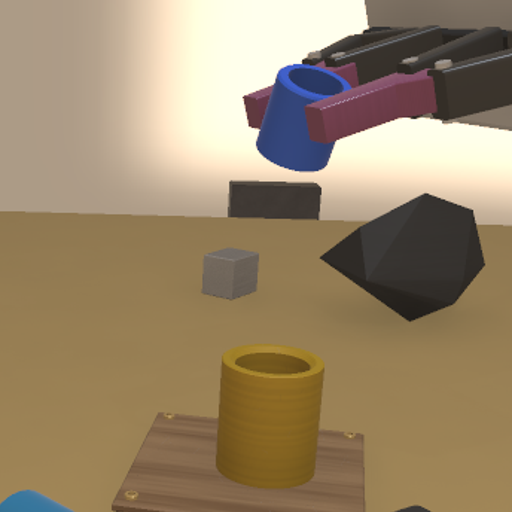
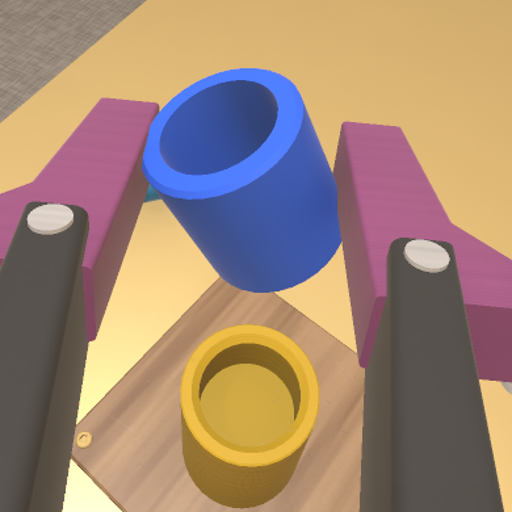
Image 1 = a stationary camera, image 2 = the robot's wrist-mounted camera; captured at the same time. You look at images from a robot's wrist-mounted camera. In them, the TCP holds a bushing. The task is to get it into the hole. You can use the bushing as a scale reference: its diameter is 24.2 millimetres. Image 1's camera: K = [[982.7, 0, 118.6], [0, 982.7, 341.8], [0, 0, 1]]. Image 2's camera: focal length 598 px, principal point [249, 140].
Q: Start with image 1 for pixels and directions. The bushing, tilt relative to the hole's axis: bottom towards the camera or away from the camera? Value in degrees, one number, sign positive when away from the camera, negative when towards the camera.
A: 21
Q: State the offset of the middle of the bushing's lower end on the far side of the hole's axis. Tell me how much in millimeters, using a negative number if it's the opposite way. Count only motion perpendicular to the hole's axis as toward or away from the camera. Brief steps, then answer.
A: Image 1: bottom at [292, 151], hole at [272, 359]
Image 2: bottom at [274, 226], hole at [250, 389]
Let g be the gap along the axis, d the offset away from image 1's camera, and s the offset to the right in image 1
s ≈ 1.1 mm
In image 1 it looks 67.8 mm out along the axis: 0.95 g + 0.32 d = 67.8
In image 2 it looks -0.9 mm across the axis (right is positive): 0.91 d - 0.42 s = -0.9
Solving: g = 71.5 mm, d = -0.5 mm
Final answer: -0.5
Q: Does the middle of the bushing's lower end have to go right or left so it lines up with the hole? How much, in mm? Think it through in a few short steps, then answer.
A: Bottom at [292, 151], hole at [272, 359]
Gap along the axis ≈ 71.7 mm
Pushed straight in, it lands at [276, 360]
Its miss has a component of 3.2 px right
Scale that way ≈ 2.91 px/mm
Offset = 3.2 / 2.91 = 1.1 mm
Final answer: 1.1 mm left
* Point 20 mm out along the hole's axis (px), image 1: [277, 304]
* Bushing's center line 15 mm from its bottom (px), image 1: [306, 110]
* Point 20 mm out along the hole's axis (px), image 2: [256, 355]
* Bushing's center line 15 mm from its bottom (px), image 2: [242, 170]
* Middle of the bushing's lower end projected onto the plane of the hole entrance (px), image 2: [246, 391]
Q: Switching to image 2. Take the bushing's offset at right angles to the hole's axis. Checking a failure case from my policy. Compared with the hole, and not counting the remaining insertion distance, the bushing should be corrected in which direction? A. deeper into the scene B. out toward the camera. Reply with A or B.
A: A
